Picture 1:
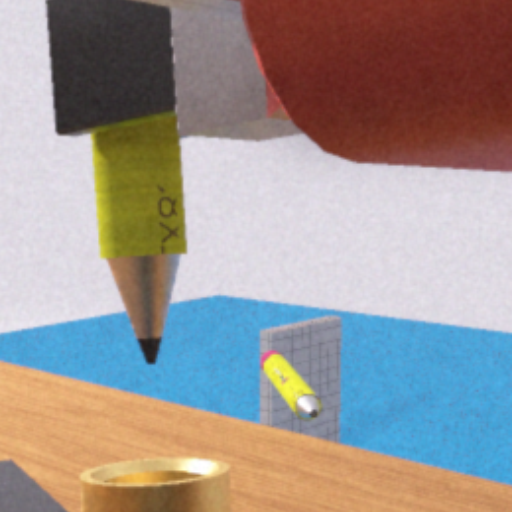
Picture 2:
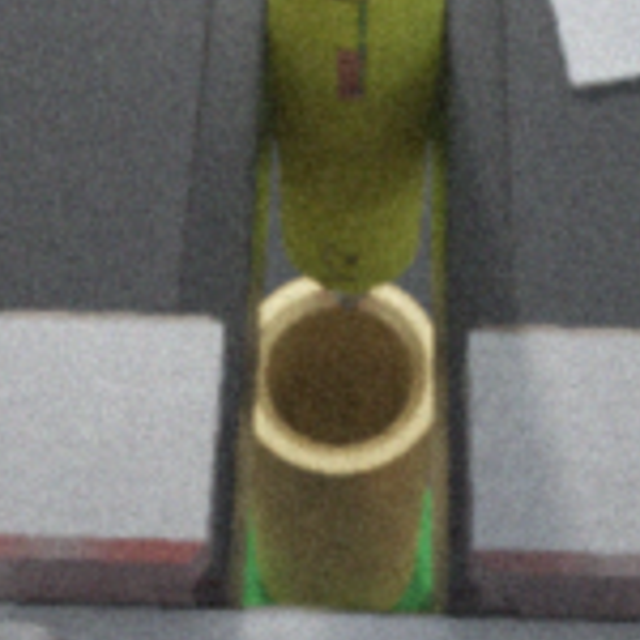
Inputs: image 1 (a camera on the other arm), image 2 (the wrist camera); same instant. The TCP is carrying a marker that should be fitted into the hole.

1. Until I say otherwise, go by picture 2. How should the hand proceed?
It's lined up and straight, so slide it straight in.
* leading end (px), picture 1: (151, 364)
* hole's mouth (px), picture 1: (154, 470)
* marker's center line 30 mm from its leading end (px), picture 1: (137, 162)
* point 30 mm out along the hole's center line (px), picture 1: (141, 274)
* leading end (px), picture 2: (349, 304)
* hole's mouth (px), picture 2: (339, 369)
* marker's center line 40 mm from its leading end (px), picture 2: (353, 92)
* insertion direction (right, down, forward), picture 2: [-0.02, 0.59, 0.81]
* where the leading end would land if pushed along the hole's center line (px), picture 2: (347, 368)
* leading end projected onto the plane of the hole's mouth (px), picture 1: (158, 469)

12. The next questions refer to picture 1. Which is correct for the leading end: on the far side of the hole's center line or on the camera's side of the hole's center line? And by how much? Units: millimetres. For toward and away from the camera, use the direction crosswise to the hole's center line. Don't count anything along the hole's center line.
far side, 0.7 mm
